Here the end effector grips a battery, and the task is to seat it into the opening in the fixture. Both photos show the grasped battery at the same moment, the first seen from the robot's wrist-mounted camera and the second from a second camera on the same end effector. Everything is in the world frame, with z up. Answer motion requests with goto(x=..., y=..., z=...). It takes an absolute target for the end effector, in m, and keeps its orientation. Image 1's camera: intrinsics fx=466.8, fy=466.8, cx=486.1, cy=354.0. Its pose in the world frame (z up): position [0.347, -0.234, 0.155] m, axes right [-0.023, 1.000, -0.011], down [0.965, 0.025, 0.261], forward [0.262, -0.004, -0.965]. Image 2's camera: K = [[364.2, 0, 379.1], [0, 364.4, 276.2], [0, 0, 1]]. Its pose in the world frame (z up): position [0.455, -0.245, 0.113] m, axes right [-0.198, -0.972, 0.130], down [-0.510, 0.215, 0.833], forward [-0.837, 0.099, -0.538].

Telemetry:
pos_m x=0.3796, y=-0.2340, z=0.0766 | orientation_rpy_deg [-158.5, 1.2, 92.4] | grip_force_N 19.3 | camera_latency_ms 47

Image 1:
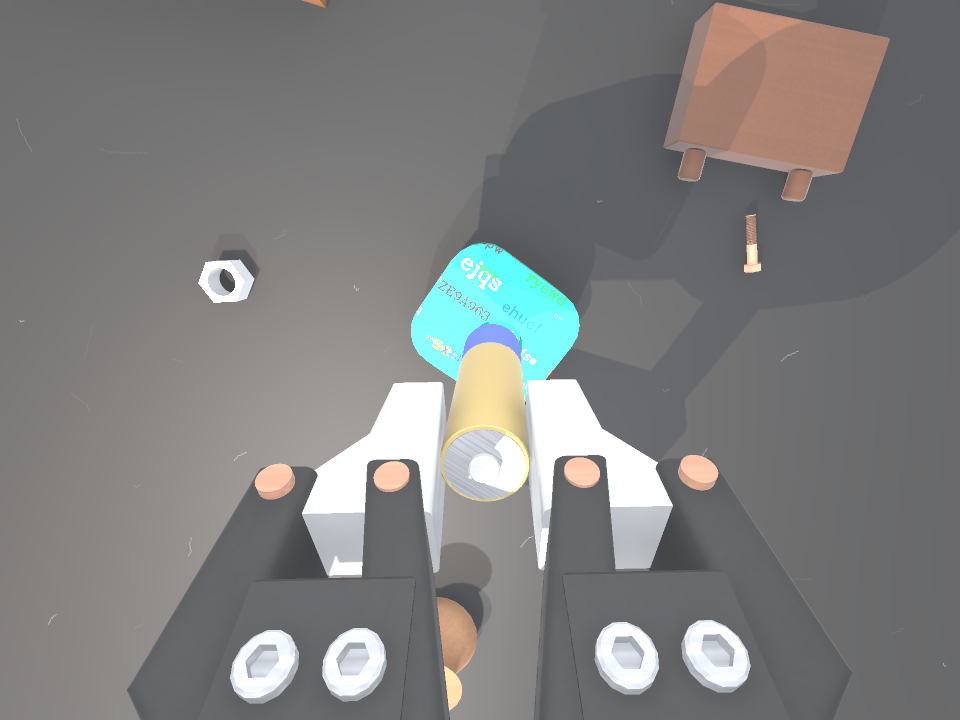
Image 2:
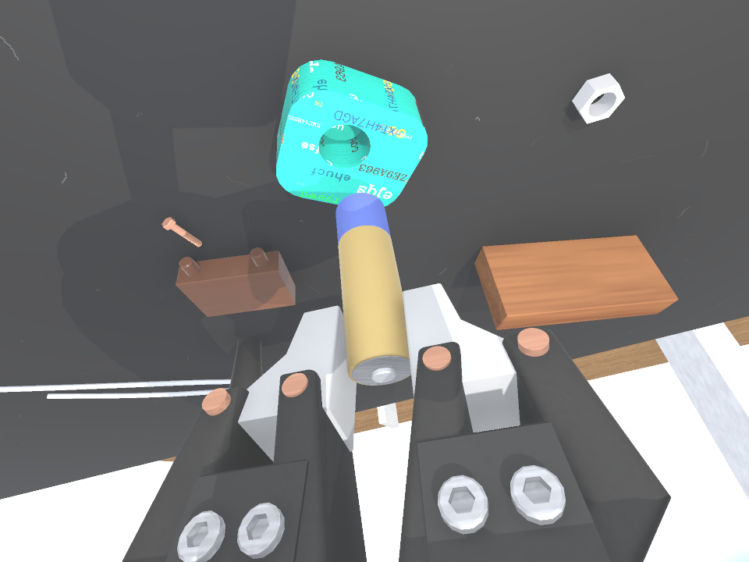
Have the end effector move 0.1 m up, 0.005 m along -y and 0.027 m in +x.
goto(x=0.4066, y=-0.2390, z=0.1766)
